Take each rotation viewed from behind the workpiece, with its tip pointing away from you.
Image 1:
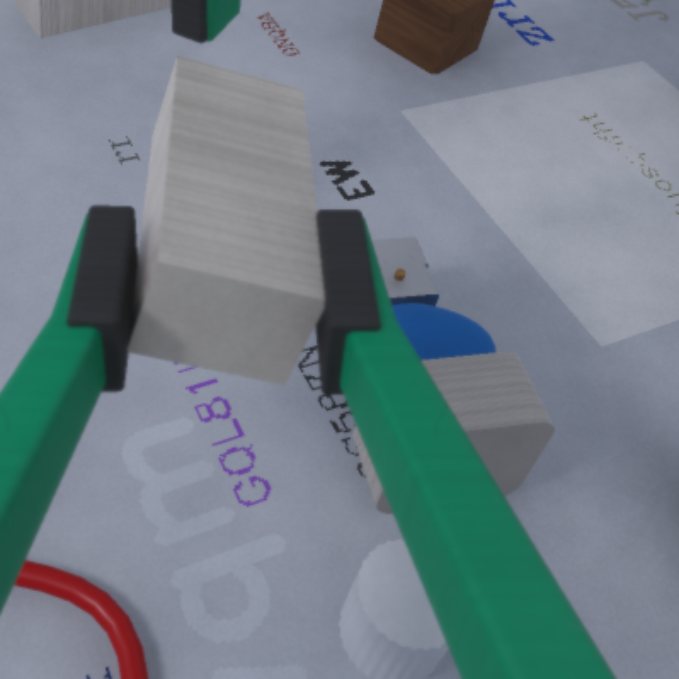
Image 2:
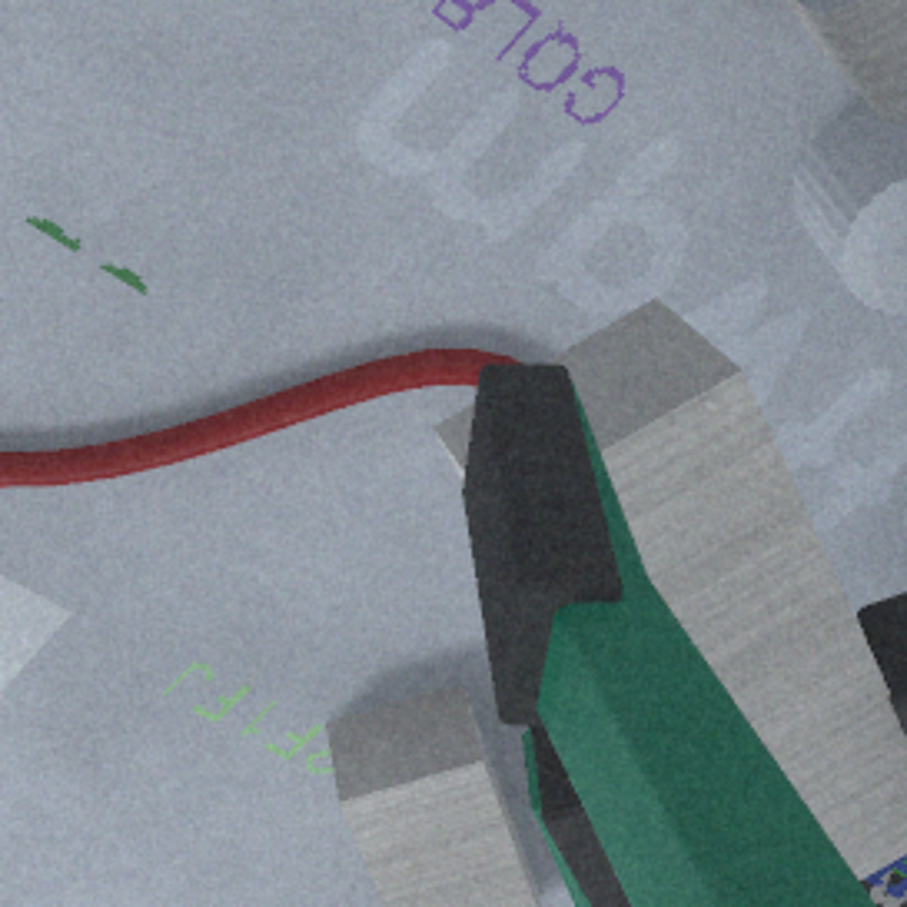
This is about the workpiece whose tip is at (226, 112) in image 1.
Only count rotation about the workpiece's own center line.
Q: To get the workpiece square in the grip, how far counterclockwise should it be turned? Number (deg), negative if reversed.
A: 16
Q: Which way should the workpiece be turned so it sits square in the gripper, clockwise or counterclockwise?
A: Counterclockwise
